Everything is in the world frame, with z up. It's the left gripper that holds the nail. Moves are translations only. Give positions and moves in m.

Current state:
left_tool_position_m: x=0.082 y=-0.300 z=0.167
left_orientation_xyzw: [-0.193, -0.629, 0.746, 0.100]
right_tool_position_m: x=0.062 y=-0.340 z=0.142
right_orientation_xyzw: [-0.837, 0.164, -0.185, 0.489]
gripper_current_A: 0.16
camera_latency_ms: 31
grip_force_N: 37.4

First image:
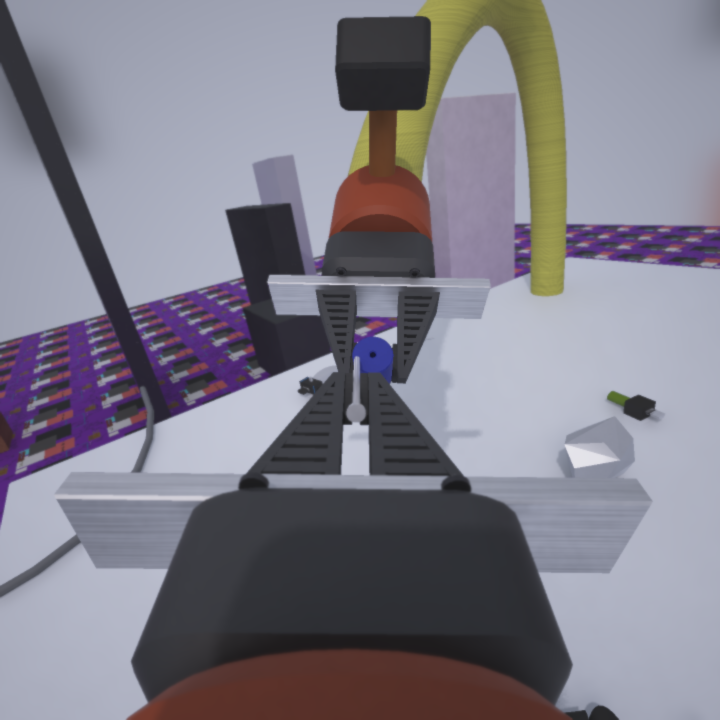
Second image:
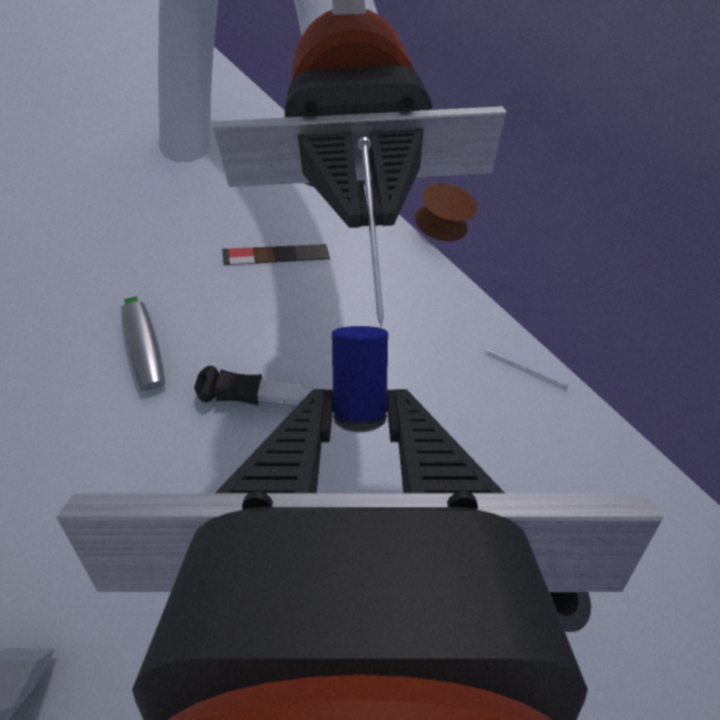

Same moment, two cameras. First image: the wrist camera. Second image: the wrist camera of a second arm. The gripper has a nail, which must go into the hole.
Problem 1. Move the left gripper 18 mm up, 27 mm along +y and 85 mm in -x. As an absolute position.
x=-0.003 y=-0.273 z=0.185
